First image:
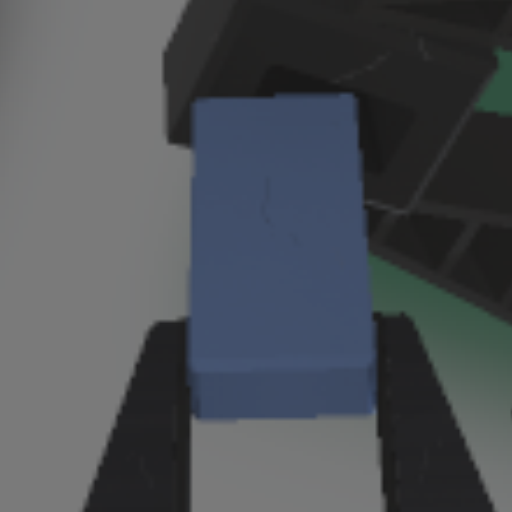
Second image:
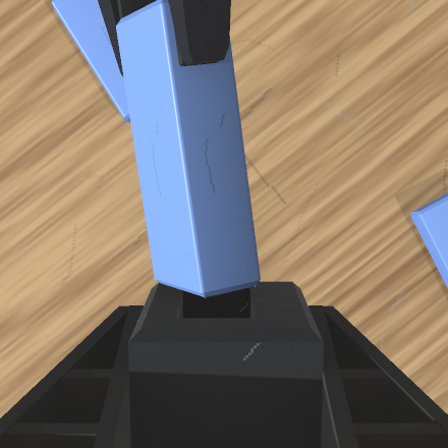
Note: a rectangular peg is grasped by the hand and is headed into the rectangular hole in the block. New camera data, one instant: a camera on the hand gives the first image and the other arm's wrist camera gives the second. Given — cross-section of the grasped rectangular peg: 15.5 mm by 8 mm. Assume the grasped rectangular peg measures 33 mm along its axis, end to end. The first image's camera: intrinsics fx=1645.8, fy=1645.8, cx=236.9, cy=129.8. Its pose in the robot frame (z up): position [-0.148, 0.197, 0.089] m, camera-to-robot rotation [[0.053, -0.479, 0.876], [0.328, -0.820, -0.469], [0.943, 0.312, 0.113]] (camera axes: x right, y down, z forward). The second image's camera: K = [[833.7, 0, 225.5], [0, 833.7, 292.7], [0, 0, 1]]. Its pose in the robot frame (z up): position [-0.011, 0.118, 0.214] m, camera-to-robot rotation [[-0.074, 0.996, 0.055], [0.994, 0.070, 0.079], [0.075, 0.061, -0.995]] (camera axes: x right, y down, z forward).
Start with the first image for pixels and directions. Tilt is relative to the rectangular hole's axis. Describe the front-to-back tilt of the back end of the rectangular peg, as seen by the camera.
Leaning away from the camera
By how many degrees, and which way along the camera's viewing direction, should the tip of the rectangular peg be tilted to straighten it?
6° away from the camera
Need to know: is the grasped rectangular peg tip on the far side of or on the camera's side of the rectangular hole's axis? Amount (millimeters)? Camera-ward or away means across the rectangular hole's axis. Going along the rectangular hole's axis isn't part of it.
2 mm to the camera's side
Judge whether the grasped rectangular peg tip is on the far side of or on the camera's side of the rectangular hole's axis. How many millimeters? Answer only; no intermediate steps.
2 mm to the camera's side
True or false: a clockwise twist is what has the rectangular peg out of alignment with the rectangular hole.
False
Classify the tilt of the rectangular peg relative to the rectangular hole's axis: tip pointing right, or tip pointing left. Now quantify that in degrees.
4° right
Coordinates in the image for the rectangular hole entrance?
(327, 120)
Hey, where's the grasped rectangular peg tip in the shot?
(275, 121)
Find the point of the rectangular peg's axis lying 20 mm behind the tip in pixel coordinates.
(279, 273)
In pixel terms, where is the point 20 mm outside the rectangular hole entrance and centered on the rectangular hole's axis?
(351, 251)
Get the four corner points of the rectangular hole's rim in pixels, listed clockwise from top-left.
(270, 62), (420, 110), (381, 176), (234, 130)
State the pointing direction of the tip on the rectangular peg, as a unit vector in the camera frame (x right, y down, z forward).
[0.00, -0.68, 0.73]
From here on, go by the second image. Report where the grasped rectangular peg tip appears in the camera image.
(205, 284)
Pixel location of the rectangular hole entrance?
(215, 301)
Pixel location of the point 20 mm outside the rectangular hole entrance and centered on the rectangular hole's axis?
(215, 131)
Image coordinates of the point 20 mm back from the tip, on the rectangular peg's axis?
(183, 123)
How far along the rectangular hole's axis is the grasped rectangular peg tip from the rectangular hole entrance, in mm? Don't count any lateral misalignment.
1 mm
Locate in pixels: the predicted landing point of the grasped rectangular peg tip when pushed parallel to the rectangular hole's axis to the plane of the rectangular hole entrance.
(205, 292)
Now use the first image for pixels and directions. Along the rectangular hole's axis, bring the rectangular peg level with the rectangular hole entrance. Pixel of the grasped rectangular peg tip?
(274, 115)
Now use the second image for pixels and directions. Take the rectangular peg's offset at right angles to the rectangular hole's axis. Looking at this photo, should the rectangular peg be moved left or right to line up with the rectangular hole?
It should be moved right.
